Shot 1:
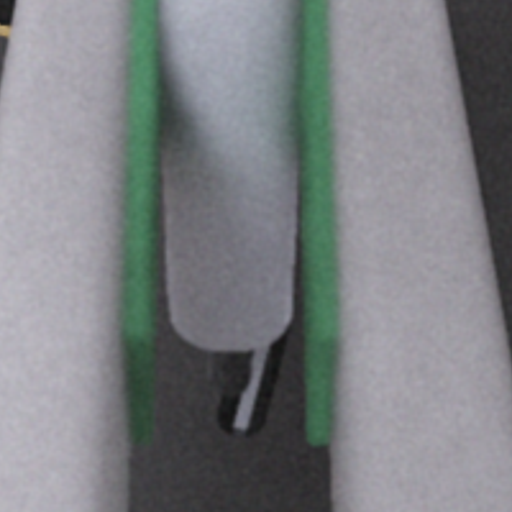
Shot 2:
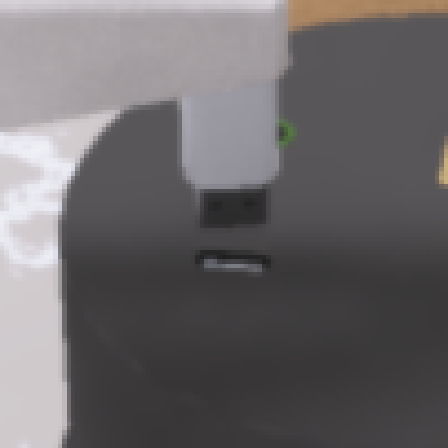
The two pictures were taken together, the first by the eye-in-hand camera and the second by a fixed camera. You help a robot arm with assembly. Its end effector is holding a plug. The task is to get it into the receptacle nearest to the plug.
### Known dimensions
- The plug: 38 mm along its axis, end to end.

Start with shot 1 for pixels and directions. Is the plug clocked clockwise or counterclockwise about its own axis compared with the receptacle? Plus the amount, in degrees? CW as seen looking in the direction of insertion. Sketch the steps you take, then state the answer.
Across its bottom, its midline runs from [209, 336] to [251, 336]
Matched to the receptacle, that would run from [210, 331] to [250, 340]
So it's rolled about 14° counterclockwise
Answer: 14° counterclockwise
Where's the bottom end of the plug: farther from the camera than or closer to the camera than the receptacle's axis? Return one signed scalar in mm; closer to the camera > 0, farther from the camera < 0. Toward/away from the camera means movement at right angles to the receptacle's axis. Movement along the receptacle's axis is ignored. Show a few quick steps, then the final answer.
Shot 1: bottom at [230, 336], receptacle at [253, 373]
Shot 2: bottom at [232, 222], receptacle at [232, 259]
Let g be the gap along the axis, d the offset away from shot 1's camera, and s the offset to the right in shot 1
s ≈ -1.4 mm
In shot 1 it looks 2.2 mm out along the axis: 0.48 g + 0.88 d + 0.01 s = 2.2
In shot 2 it looks 4.2 mm out along the axis: 0.8 g + 0.03 d - 0.59 s = 4.2
Solving: g = 4.2 mm, d = 0.2 mm
Answer: -0.2
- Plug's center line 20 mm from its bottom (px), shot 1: [230, 143]
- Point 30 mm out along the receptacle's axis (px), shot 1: [258, 80]
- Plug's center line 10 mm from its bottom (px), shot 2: [230, 149]
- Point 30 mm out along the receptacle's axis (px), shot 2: [226, 39]
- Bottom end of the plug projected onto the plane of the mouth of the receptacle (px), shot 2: [233, 252]
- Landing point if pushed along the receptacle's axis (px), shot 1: [230, 371]
